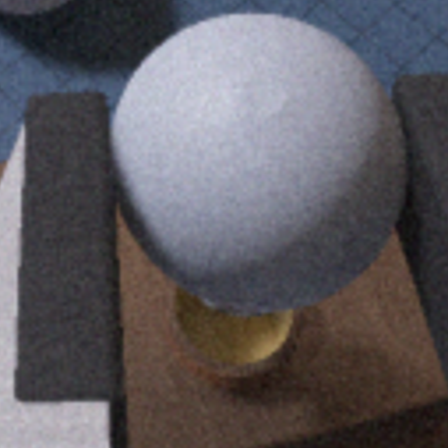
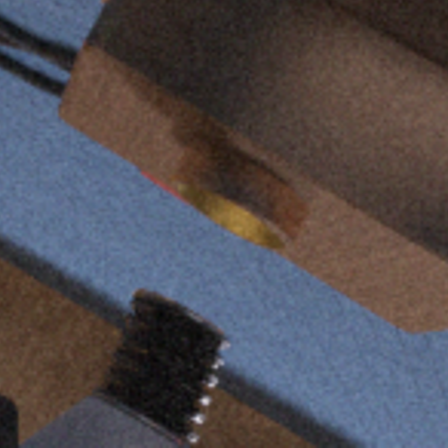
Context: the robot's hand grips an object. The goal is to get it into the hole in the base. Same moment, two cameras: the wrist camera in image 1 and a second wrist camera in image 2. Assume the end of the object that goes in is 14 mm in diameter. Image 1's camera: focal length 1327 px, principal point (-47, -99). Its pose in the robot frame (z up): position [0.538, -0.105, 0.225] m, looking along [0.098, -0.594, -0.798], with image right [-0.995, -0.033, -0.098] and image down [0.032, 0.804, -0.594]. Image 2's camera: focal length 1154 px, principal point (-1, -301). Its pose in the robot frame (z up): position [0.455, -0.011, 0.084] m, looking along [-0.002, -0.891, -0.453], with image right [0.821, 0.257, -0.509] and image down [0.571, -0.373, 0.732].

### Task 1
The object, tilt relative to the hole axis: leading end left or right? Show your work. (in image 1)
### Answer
Leading end at (242, 264)
30 mm back along its center line: (253, 166)
If it were straight, that would be at (263, 158)
The difference has a component of 8.0 px left
At about 9.68 px/mm, that's 8.0 / 9.68 = 0.8 mm
Its back end leans asin(0.8 / 30) = 2° that way, so its leading end points right
Answer: right
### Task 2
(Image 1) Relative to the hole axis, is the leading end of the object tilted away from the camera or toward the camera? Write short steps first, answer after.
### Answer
If it were straight, the object would be seen about 22° from end-on
It's seen about 20° from end-on
Its back end leans 22 - 20 = 2° toward the camera, so its leading end points away from the camera
Answer: away
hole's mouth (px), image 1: (232, 305)
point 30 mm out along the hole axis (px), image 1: (250, 212)
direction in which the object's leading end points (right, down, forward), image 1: [0.14, 0.57, 0.81]
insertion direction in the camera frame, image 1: [0.10, 0.59, 0.80]
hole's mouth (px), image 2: (229, 216)
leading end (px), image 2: (183, 314)
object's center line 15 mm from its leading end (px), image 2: (135, 434)
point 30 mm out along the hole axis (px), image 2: (128, 443)
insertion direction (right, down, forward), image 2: [0.51, -0.73, 0.45]
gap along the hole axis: 13.7 mm
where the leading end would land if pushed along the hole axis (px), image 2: (227, 215)
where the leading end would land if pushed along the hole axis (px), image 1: (234, 303)
